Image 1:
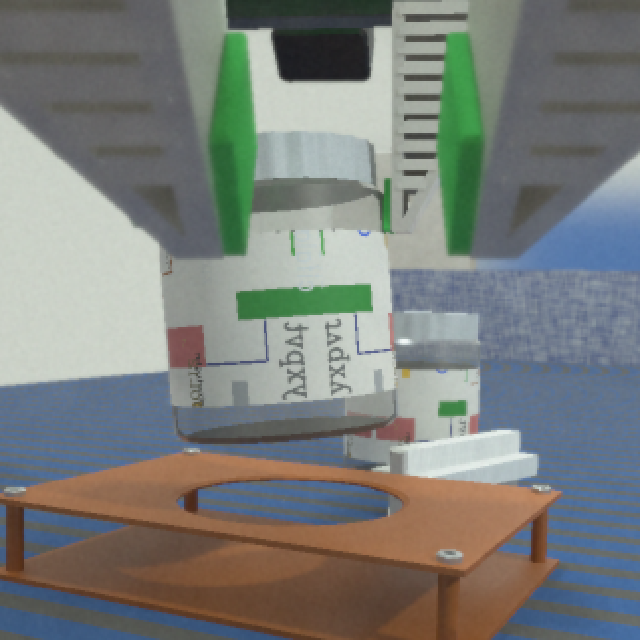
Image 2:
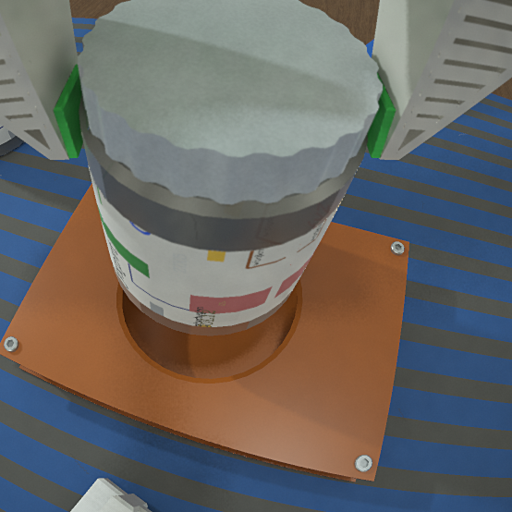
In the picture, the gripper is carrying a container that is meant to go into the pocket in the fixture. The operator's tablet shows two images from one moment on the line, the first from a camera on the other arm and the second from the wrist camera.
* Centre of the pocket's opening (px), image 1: (291, 497)
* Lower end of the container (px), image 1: (288, 429)
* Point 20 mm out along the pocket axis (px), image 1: (292, 431)
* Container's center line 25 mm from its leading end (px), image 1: (281, 343)
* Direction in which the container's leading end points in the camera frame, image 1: [0.07, 1.00, 0.05]
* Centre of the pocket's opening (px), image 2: (208, 291)
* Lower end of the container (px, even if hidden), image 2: (207, 247)
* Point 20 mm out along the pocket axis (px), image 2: (207, 266)
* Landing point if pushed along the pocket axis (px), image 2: (209, 275)
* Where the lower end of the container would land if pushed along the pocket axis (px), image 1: (286, 501)
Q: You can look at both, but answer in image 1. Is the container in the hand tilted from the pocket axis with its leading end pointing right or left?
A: Right
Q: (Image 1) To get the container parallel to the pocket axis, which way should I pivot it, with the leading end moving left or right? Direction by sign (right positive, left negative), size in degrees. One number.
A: -5
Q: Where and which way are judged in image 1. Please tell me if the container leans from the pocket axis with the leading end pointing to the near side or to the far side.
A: Near side
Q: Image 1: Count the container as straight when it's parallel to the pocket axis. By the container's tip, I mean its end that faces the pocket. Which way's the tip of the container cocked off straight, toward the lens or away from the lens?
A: Toward
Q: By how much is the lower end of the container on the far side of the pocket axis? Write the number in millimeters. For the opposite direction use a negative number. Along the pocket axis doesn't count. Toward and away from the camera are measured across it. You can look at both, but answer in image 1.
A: -6.7
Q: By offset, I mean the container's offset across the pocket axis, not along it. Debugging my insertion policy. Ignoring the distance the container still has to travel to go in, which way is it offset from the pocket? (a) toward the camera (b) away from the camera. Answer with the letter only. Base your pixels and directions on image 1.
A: a
